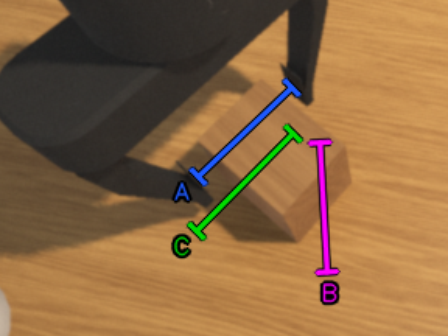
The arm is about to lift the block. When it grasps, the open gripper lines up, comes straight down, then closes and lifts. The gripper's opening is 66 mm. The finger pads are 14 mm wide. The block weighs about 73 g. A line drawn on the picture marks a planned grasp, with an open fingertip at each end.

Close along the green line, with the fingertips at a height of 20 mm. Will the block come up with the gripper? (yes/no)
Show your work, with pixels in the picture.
Open fingertips: [196, 231] and [293, 133]
Way in: a finger hits the block at [274, 97].
Answer: no
